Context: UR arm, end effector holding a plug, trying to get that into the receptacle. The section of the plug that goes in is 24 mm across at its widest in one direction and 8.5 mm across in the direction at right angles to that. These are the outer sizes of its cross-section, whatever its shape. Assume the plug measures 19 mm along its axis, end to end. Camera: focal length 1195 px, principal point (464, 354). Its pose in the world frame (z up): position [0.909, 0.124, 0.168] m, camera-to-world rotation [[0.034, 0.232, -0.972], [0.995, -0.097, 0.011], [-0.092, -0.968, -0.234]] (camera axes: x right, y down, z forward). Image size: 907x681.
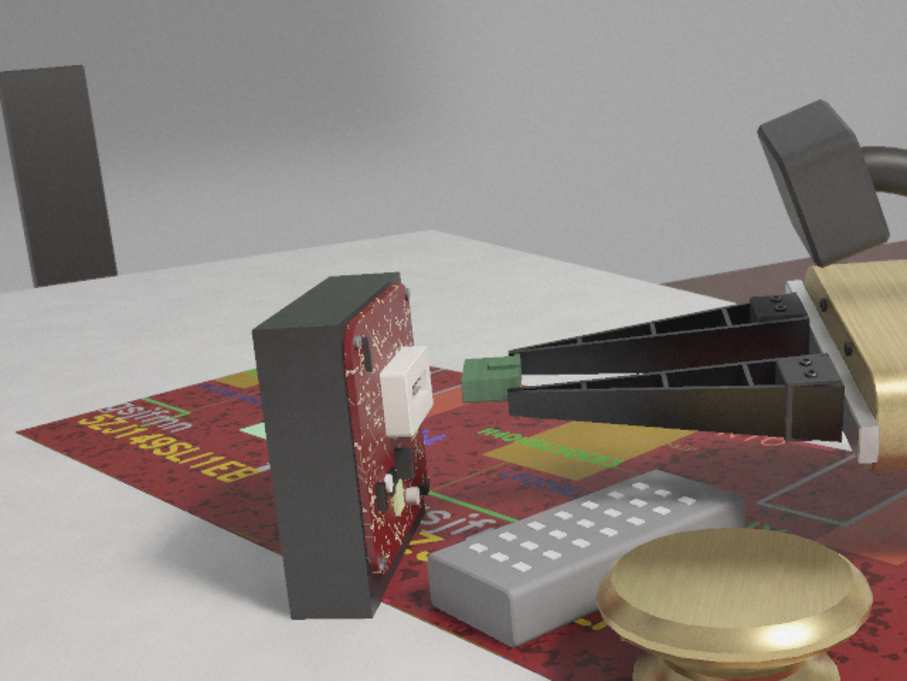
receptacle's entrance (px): (420, 389)
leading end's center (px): (463, 380)
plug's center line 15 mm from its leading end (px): (507, 377)
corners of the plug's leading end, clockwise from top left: (464, 358), (466, 381), (462, 404), (460, 379)
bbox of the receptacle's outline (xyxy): [411, 368, 427, 411]
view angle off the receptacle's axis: 78 degrees
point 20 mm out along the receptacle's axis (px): (476, 387)
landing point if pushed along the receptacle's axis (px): (416, 382)
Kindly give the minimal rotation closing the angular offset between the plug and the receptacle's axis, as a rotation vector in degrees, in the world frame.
[0, 0, -6]
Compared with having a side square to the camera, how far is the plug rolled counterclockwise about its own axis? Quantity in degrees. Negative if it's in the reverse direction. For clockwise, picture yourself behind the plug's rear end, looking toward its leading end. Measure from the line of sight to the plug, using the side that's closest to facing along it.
18
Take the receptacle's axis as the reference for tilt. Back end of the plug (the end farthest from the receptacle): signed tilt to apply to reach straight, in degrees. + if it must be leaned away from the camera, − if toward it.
-6°
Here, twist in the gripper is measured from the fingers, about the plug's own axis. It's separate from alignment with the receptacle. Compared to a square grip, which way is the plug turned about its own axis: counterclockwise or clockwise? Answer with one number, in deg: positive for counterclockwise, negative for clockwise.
-9
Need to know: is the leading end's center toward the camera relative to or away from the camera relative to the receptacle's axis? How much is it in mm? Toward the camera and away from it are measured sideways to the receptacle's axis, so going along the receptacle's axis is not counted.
Hard to tell from this view: probably between 11.0 mm toward and 1.0 mm toward. I'd look again from closer, or from another side.
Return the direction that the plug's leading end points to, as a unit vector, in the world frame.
[-0.10, -1.00, 0.01]
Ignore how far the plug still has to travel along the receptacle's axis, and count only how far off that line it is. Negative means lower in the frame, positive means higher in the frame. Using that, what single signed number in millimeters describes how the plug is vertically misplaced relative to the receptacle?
+2.4 mm
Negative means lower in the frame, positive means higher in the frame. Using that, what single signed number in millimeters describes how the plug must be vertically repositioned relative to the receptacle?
-2.4 mm
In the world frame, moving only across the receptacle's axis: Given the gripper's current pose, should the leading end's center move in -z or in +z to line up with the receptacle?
-z
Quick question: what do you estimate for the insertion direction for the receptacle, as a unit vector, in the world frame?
[-0.19, -0.98, 0.00]
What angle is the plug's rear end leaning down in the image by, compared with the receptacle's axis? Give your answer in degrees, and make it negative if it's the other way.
-1
